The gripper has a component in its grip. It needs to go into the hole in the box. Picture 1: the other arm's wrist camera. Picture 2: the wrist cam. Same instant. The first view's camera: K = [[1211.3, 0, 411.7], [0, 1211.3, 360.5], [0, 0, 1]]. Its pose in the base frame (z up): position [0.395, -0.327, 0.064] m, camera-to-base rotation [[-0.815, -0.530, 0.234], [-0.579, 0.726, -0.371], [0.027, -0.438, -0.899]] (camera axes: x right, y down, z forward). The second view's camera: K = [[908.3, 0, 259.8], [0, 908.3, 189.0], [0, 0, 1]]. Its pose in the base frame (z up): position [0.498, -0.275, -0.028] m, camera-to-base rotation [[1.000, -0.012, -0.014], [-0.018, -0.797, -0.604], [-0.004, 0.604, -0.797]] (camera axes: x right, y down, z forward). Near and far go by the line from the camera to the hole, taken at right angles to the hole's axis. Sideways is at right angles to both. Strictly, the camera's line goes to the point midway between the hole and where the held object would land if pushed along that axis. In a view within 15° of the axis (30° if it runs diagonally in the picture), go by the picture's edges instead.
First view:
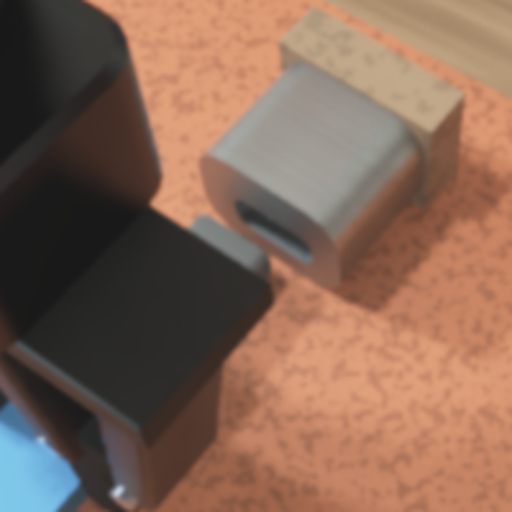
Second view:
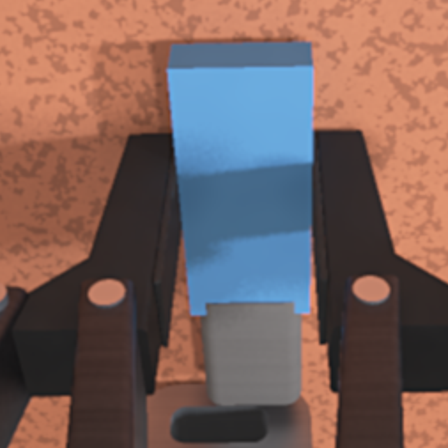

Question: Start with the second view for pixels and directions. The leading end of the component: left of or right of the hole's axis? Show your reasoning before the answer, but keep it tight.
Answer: Tip at (254,388), hole at (219,424)
Gap along the axis ≈ 3.9 mm
Pushed straight in, it lands at (254,401)
Its miss has a component of 36.2 px right
Scale that way ≈ 5.05 px/mm
Offset = 36.2 / 5.05 = 7.2 mm
Answer: right
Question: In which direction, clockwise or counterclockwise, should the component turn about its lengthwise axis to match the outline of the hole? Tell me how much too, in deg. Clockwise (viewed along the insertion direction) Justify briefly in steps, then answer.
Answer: Across its tip, its midline runs from (209,389) to (298,388)
Matched to the hole, that would run from (209,389) to (298,388)
So it's rolled about 0°
Answer: 0 degrees
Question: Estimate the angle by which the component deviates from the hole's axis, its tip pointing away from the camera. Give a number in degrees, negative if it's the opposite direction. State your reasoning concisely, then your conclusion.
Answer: If it were straight, the component would be seen about 41° from end-on
It's seen about 41° from end-on
Its tail end leans 41 - 41 = 0°
Answer: 0
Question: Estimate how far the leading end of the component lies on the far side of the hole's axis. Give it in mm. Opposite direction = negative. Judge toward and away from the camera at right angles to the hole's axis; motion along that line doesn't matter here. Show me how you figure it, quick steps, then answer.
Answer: The second view: tip at (254,388), hole at (219,424)
The first view: tip at (236,242), hole at (273,231)
Let g be the gap along the axis, d the offset away from the second view's camera, and s the offset to the right in the second view
s ≈ 7.2 mm
In the second view it looks 6.2 mm out along the axis: 0.62 g + 0.78 d - 0.02 s = 6.2
In the first view it looks 6.6 mm out along the axis: 0.93 g + 0.33 d + 0.18 s = 6.6
Solving: g = 3.9 mm, d = 5.0 mm
Answer: 5.0
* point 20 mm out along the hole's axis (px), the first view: (208,303)
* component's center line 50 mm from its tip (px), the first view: (68,427)
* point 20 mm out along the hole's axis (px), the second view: (214,353)
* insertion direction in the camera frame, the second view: [0.02, 0.80, 0.60]
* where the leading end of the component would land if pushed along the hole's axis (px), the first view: (249,229)
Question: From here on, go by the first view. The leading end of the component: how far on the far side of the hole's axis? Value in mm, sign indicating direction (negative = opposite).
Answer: 7.8
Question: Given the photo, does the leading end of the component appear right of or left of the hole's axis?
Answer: left
